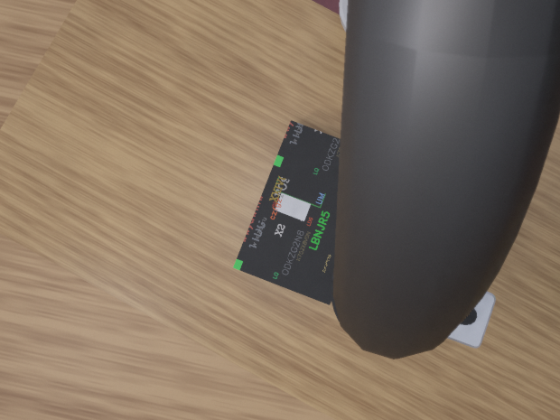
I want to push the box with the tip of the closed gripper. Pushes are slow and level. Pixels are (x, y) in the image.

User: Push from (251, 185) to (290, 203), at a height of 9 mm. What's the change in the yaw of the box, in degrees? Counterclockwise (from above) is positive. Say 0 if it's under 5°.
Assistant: 0
